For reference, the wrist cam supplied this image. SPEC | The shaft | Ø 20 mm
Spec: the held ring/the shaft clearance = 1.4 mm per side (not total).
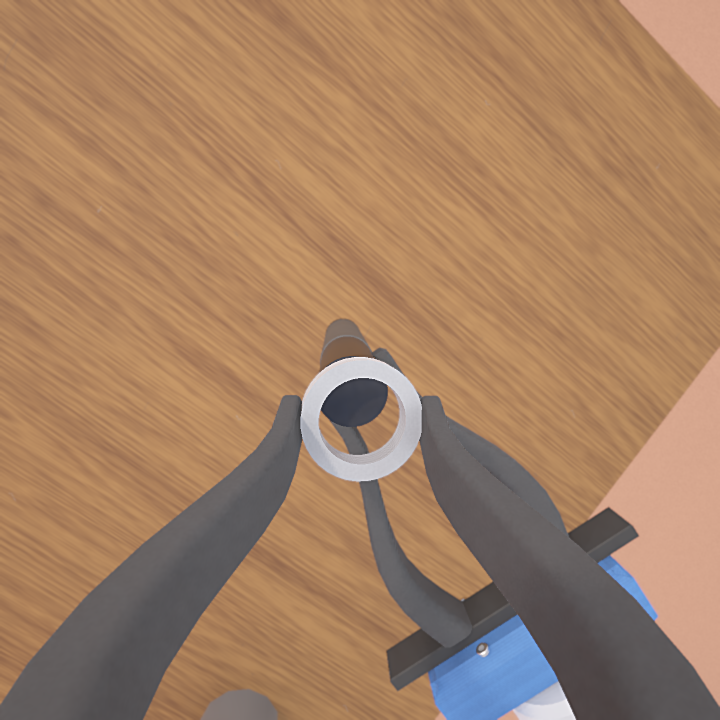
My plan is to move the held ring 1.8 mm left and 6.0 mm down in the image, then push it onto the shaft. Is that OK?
Not yet. That move goes the wrong way. Swing the held ring's rear end 4° left and 2° down in the image, pivoting on its leading end. Shift the held ring 1.8 mm left and 6.0 mm up in the image. Then push it straight on.
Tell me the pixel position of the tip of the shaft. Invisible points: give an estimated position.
(351, 392)
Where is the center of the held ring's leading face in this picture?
(358, 414)
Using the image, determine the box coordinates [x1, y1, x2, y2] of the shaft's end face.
[315, 356, 387, 427]
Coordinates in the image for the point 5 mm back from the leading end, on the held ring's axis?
(361, 418)
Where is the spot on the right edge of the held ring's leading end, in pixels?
(415, 412)
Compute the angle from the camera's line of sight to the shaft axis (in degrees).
13
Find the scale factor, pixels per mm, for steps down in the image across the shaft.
3.6
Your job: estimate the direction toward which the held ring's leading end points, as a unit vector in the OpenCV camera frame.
[-0.13, -0.11, 0.99]
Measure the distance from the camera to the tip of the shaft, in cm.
13.0 cm
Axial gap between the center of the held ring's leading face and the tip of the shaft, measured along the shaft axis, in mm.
Unclear when looking along the axis: about 0 to 5 mm. A side view would help.
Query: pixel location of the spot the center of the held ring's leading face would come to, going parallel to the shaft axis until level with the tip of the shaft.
(358, 413)
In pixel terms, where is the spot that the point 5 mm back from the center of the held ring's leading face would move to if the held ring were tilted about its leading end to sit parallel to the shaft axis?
(359, 419)
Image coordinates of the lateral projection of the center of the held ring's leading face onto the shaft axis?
(352, 393)
